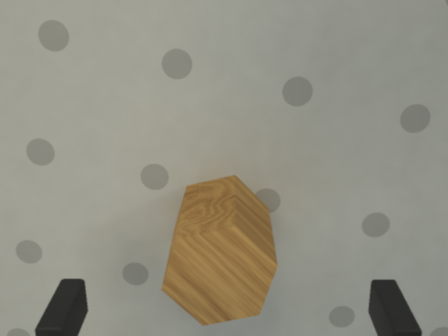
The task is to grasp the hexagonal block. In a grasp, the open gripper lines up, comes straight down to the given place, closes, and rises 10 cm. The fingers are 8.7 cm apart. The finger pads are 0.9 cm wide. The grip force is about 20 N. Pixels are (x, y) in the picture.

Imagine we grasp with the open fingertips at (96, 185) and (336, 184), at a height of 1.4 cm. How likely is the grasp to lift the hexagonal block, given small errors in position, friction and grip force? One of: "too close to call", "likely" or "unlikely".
too close to call
